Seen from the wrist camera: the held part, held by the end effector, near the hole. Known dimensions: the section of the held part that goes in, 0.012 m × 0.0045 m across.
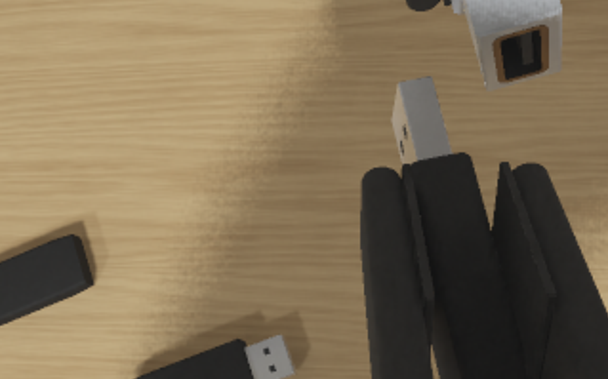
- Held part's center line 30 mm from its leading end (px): (465,315)
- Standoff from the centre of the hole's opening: 1.4 mm
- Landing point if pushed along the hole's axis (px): (408,89)
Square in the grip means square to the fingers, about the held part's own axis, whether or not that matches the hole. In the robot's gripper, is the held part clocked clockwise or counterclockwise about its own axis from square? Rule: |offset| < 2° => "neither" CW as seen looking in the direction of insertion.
neither
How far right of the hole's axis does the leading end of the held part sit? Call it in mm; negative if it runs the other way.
-15.2
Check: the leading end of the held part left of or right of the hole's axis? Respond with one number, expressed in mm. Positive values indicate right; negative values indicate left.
-15.2
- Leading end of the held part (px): (410,98)
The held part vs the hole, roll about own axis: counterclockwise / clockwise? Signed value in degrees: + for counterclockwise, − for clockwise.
-14.4
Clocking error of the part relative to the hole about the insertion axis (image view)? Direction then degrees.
CW 14.4 deg
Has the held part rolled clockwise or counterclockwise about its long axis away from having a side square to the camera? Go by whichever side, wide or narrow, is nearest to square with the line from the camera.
Clockwise
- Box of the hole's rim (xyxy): [499, 28, 541, 80]
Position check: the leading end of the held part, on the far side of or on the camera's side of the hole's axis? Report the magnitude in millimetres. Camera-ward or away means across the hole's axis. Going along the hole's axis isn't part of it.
Far side, 0.1 mm
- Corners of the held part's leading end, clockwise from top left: (397,81), (432,74), (422,113), (391,119)
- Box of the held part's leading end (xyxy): [391, 74, 432, 119]
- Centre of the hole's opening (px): (521,55)
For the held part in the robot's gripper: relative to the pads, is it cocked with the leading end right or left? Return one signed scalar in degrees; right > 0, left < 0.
-9.8
